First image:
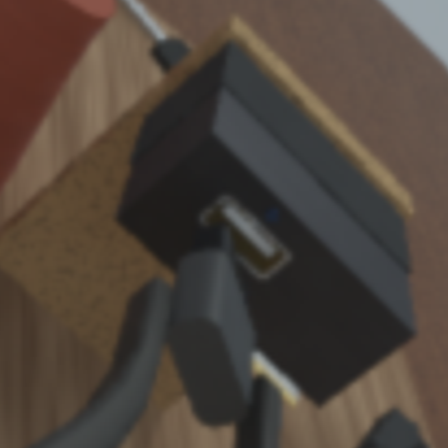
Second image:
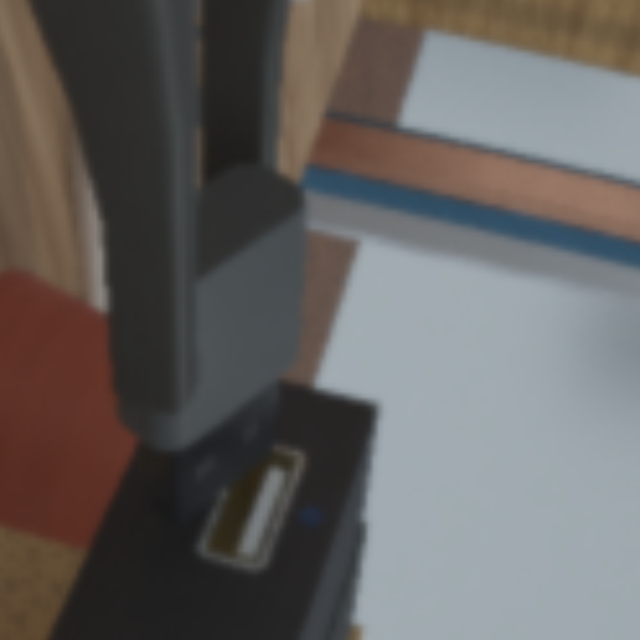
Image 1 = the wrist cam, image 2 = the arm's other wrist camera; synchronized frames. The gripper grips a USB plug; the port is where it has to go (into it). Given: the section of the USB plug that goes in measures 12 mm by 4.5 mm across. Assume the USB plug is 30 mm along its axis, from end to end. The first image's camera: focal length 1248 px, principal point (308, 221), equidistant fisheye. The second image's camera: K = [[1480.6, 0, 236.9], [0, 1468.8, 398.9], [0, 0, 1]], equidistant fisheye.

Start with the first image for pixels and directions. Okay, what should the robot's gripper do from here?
Turn the USB plug 27 degrees counterclockwise, as seen from its back end. Shift the USB plug 3 mm right and 3 mm closer to the camera. Then push it straight in.

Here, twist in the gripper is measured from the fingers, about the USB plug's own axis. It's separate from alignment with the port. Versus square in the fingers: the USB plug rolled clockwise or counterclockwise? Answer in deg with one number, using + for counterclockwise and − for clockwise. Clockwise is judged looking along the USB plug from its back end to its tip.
-27
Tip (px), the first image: (222, 261)
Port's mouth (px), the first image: (244, 237)
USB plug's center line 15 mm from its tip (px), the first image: (215, 314)
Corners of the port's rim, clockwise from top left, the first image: (202, 218), (227, 197), (287, 256), (262, 276)
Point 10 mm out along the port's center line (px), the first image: (241, 270)
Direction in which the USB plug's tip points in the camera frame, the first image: [0.00, -0.43, 0.90]
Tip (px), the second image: (209, 475)
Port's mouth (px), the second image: (252, 503)
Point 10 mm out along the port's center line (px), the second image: (255, 431)
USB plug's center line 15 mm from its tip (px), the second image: (209, 360)
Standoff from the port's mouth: 2 mm
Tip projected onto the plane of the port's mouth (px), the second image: (209, 490)
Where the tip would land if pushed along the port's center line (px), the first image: (223, 254)
